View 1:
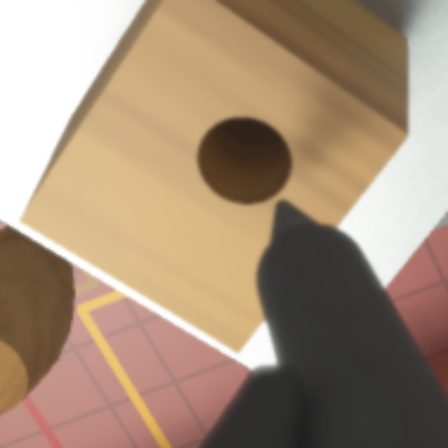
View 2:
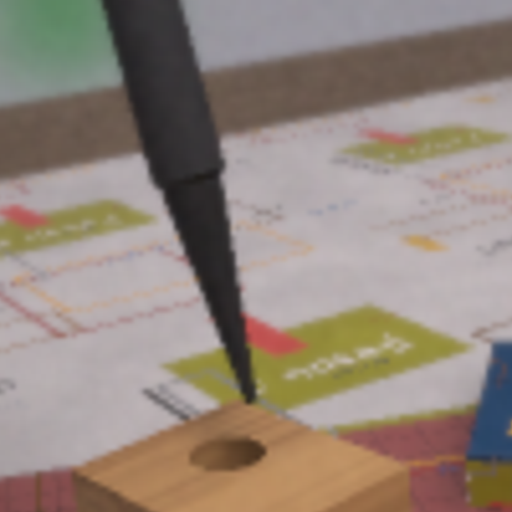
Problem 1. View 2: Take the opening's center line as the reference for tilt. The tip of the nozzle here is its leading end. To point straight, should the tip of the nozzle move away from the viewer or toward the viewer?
away

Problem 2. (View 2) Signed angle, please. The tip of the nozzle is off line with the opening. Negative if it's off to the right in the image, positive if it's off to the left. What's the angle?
-9.9°

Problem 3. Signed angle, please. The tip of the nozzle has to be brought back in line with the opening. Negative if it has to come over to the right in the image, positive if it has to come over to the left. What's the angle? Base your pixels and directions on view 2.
9.9°

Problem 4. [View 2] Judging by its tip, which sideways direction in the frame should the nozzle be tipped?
Left

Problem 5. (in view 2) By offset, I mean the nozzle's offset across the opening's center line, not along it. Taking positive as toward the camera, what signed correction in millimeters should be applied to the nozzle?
+3 mm

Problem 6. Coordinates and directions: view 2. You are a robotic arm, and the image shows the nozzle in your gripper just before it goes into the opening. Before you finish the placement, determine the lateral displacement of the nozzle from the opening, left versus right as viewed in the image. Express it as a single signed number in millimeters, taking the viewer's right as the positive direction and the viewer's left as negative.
+4 mm

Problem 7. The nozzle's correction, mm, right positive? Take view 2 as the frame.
-4 mm
